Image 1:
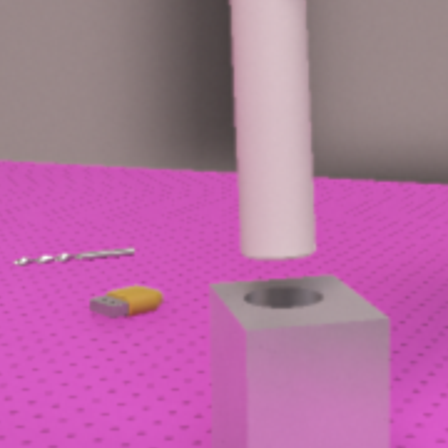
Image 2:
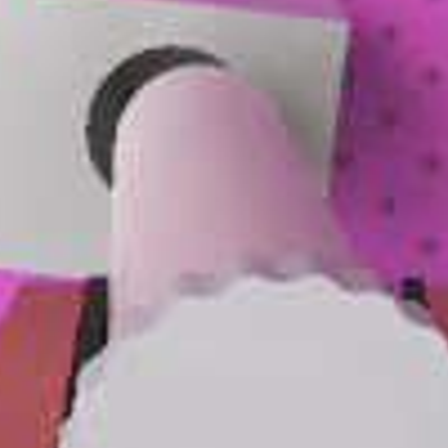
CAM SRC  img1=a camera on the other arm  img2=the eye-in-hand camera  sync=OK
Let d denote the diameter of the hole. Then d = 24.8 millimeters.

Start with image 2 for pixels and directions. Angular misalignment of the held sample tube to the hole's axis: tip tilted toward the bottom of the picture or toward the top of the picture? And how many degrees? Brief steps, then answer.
Tip at (200, 147)
50 mm back along its center line: (219, 227)
If it were straight, that would be at (188, 230)
The difference has a component of 1.8 px toward the top of the picture
At about 9.05 px/mm, that's 1.8 / 9.05 = 0.2 mm
Its back end leans asin(0.2 / 50) = 0° that way
Final answer: 0°

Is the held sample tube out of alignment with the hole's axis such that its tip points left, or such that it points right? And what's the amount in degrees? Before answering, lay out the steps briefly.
Tip at (200, 147)
50 mm back along its center line: (219, 227)
If it were straight, that would be at (188, 230)
The difference has a component of 30.6 px right
At about 9.24 px/mm, that's 30.6 / 9.24 = 3.3 mm
Its back end leans asin(3.3 / 50) = 4° that way, so its tip points left
Final answer: Left, 4°

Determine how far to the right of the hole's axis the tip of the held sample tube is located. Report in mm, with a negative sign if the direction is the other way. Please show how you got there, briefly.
Tip at (200, 147), hole at (172, 131)
Gap along the axis ≈ 12.5 mm
Pushed straight in, it lands at (202, 132)
Its miss has a component of 30.1 px right
Scale that way ≈ 6.97 px/mm
Offset = 30.1 / 6.97 = 4.3 mm
Final answer: +4.3
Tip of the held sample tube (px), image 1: (278, 254)
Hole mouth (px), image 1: (283, 297)
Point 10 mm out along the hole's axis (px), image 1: (283, 265)
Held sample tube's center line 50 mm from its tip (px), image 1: (271, 93)
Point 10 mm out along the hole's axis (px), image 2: (169, 143)
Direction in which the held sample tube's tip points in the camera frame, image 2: [-0.11, -0.10, 0.99]
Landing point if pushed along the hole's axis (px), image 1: (278, 294)

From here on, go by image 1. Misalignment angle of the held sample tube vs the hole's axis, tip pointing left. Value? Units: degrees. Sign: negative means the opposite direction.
-2

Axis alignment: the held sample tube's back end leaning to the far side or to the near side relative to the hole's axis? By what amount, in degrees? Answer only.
Far side, 3°

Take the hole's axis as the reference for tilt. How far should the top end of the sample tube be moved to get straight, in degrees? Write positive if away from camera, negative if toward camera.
-3°
